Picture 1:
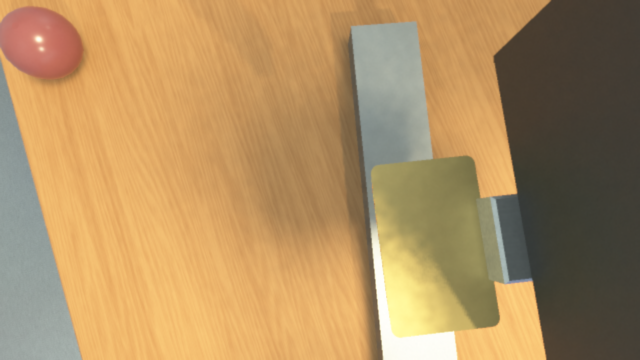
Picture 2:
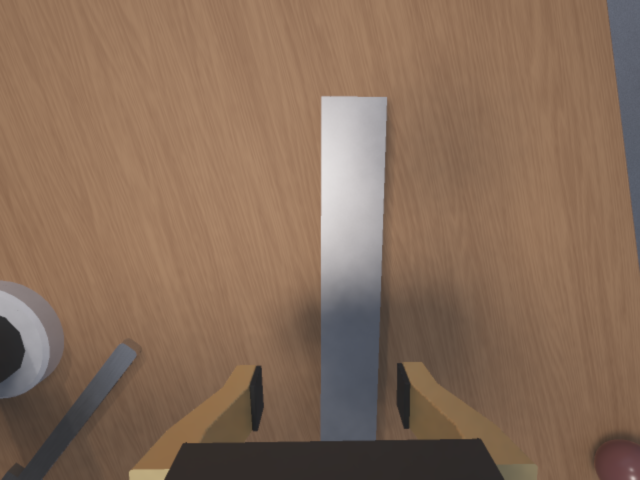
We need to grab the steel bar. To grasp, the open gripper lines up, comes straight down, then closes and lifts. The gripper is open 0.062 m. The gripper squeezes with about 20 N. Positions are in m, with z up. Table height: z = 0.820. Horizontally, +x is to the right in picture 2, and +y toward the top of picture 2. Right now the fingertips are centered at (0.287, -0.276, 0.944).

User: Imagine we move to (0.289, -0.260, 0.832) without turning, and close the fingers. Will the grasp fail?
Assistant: Yes

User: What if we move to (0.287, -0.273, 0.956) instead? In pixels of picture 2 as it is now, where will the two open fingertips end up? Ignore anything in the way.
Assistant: (258, 394) and (401, 392)

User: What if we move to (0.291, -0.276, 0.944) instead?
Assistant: (271, 386) and (405, 383)

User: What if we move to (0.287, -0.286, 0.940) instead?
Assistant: (264, 401) and (394, 399)

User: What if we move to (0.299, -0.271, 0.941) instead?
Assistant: (289, 372) and (421, 370)
